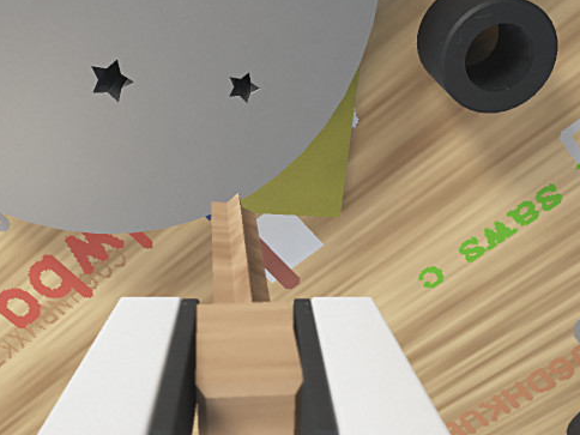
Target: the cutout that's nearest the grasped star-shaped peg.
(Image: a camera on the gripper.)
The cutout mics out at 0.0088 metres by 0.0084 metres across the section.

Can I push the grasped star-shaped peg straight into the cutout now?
No. Tilt the grasped star-shaped peg's back end 3° left, pivoting on its tip. Twist it 3° clockwise, as seen from its back end. Move the grasped star-shaped peg 1.8 mm right and 2.2 mm towards the camera. Then guide it straight in.
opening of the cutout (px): [243, 87]
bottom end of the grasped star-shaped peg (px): [231, 214]
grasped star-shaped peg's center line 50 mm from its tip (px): [248, 400]
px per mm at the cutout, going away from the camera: 3.5
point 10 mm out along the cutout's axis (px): [243, 98]
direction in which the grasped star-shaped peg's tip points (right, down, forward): [-0.05, -0.41, 0.91]
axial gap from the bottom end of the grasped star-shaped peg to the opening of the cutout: 75.5 mm
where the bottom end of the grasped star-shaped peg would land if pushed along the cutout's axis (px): [236, 95]
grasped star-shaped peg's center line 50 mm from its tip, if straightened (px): [222, 411]
